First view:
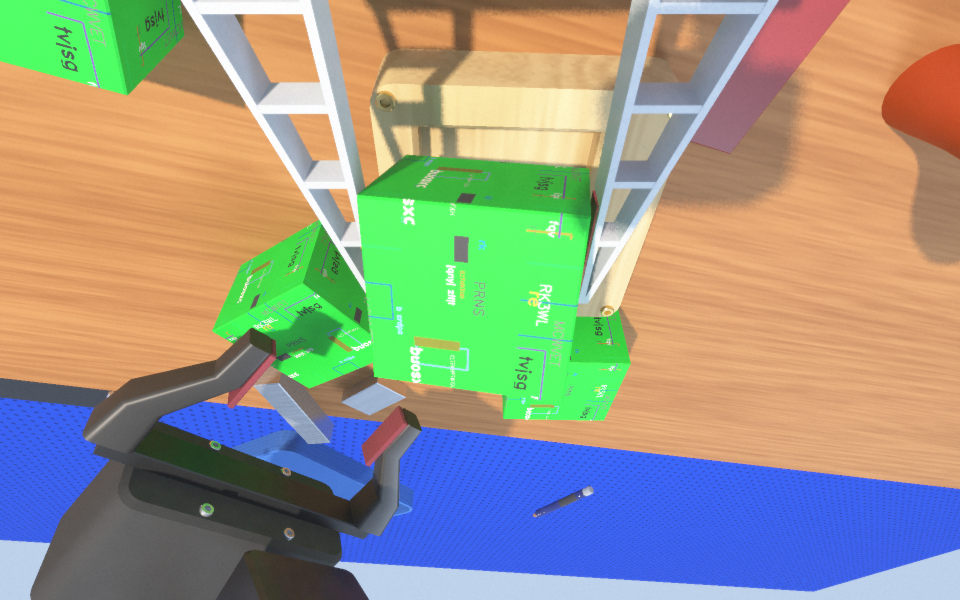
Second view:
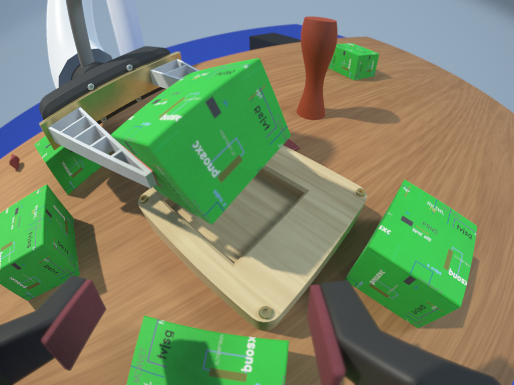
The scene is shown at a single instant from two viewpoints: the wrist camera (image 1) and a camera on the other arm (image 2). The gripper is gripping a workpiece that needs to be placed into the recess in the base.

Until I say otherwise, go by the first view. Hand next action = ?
Swing the workpiece's tail end 9° to the right and 19° further from the camera, pivoting on its leading end. Shift the workpiece 0.0048 m to the right and 0.0039 m further from the camera. Then push it straight in.

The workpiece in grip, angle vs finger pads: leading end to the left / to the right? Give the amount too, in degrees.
10° right

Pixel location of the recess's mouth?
(503, 206)

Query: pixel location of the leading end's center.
(491, 245)

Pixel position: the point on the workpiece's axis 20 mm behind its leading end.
(481, 271)

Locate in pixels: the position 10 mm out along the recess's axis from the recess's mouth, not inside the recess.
(504, 223)

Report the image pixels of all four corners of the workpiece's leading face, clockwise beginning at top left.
(408, 156), (587, 169), (565, 324), (415, 306)

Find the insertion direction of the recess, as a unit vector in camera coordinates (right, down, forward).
[0.00, -0.75, 0.66]

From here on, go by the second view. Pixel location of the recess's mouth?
(232, 195)

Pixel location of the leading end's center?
(217, 165)

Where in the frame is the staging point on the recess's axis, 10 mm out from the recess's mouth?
(231, 183)

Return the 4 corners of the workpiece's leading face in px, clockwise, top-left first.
(157, 190), (220, 129), (289, 137), (212, 224)

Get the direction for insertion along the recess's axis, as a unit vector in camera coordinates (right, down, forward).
[0.02, 0.66, 0.75]

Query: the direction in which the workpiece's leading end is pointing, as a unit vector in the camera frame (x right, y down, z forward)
[0.37, 0.66, 0.65]

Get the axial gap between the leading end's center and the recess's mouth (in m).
0.0260

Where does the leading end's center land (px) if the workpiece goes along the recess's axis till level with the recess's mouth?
(222, 197)

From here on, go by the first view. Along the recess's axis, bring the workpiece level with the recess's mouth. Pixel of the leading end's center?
(490, 198)
